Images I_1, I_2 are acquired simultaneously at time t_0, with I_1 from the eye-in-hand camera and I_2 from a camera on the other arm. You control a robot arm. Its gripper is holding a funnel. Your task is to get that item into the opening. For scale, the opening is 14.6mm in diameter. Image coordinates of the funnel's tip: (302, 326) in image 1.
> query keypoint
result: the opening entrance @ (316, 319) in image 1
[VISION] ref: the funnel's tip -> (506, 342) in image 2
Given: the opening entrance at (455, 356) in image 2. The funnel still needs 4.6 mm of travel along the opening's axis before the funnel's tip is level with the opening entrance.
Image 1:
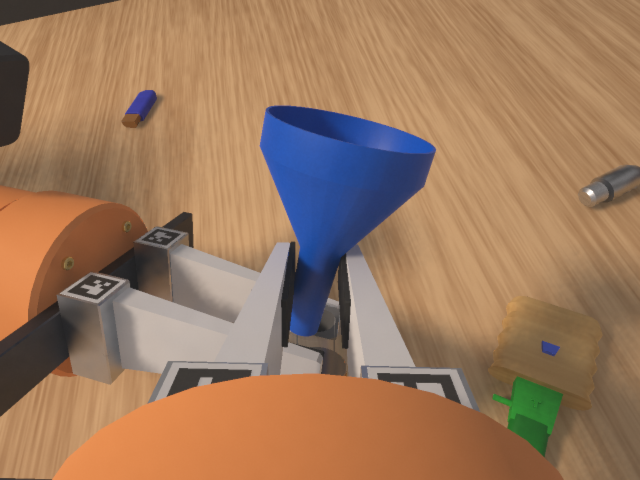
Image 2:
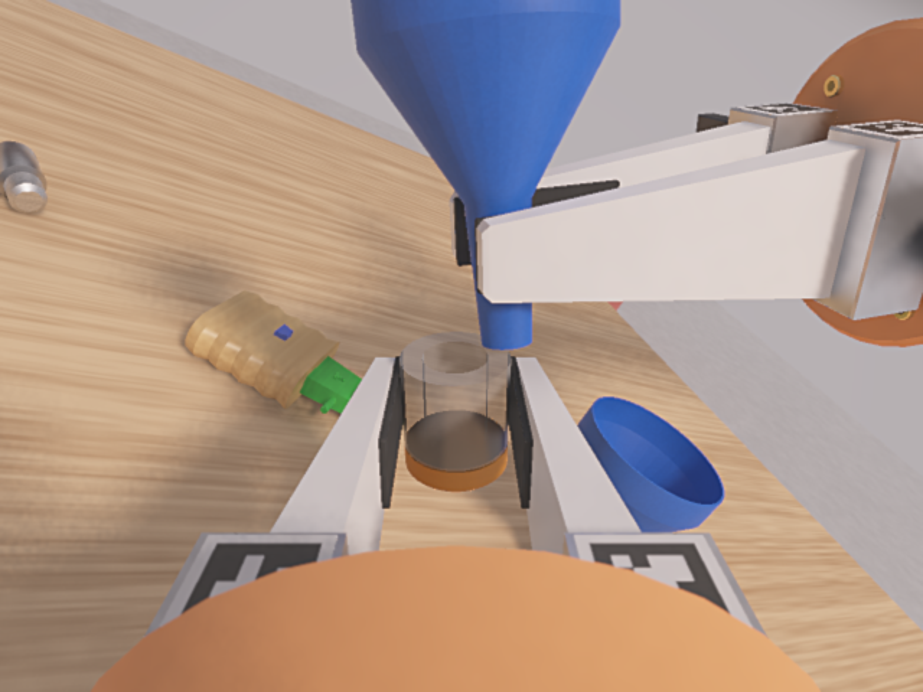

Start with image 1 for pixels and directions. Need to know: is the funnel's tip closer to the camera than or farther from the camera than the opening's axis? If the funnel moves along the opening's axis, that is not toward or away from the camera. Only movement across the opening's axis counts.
Closer

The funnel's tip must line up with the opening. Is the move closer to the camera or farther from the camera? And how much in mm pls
Farther, 10.2 mm

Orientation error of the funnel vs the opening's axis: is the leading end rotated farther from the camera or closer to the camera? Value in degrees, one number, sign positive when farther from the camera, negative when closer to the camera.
-1

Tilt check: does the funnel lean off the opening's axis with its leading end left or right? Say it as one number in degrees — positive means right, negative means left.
-12

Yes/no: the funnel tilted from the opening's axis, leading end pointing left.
Yes
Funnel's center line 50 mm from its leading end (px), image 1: (335, 190)
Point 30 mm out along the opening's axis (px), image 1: (316, 247)
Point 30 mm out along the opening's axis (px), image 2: (453, 224)
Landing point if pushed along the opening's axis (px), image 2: (506, 360)
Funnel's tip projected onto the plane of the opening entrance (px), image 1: (302, 337)

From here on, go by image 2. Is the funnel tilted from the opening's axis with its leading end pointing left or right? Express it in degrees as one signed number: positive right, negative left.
5

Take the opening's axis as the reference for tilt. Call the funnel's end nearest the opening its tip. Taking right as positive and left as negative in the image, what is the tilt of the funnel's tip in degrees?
5°

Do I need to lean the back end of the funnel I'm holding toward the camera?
Yes.

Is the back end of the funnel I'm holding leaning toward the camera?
No.

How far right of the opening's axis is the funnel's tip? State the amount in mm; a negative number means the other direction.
11.2

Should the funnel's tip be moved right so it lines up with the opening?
No
